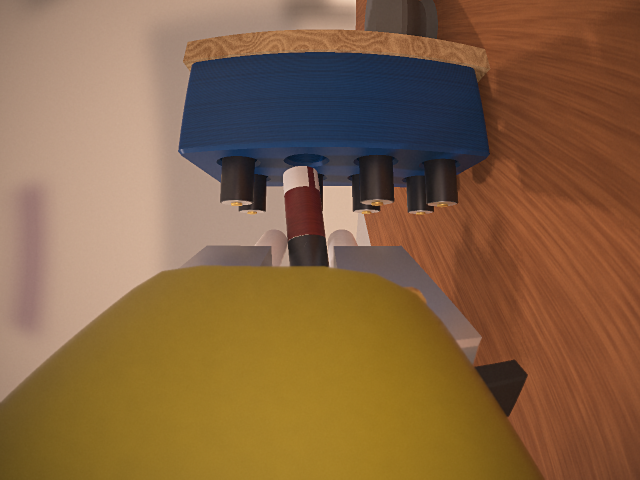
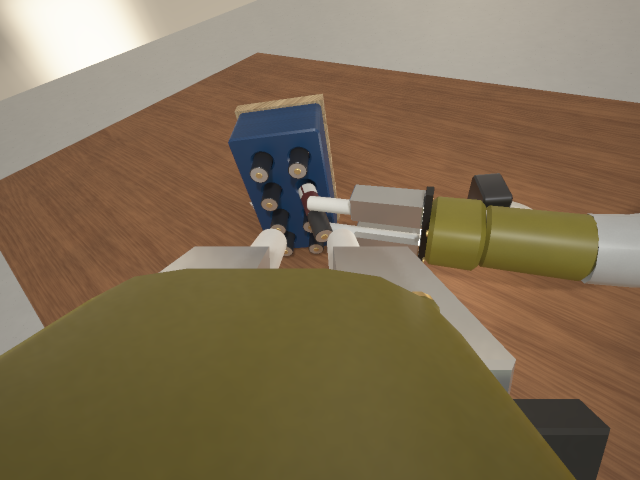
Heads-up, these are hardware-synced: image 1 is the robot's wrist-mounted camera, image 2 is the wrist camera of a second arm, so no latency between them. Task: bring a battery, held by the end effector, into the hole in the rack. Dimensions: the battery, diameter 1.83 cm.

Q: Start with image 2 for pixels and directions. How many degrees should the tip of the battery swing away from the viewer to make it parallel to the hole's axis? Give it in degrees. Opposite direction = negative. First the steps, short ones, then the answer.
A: Tip at [306, 190]
50 mm back along its center line: [319, 224]
If it were straight, that would be at [303, 223]
The difference has a component of 1.4 px away from the viewer
At about 0.76 px/mm, that's 1.4 / 0.76 = 1.8 mm
Its rear end leans asin(1.8 / 50) = 2° that way, so its tip points toward the viewer
Final answer: 2
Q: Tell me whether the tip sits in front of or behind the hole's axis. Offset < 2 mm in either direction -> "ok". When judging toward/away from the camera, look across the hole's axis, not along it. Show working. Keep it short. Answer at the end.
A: Image 2: tip at [306, 190], hole at [306, 187]
Image 1: tip at [300, 174], hole at [306, 160]
Let g be the gap along the axis, d the offset away from image 2's camera, and s the offset to the right in image 2
s ≈ 1.0 mm
In image 2 it looks 2.3 mm out along the axis: 0.62 g + 0.79 d = 2.3
In image 1 it looks 7.4 mm out along the axis: 0.96 g + 0.06 d - 0.29 s = 7.4
Solving: g = 8.2 mm, d = -3.5 mm
Final answer: In front
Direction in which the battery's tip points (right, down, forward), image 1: [-0.11, -0.94, 0.32]
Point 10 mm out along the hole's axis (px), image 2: [305, 193]
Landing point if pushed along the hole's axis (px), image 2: [307, 185]
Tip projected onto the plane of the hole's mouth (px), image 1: [300, 159]
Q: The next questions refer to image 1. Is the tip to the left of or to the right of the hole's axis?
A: Left
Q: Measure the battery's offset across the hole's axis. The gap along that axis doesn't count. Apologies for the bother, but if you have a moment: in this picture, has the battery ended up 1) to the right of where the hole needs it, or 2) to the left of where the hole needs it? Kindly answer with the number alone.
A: 2
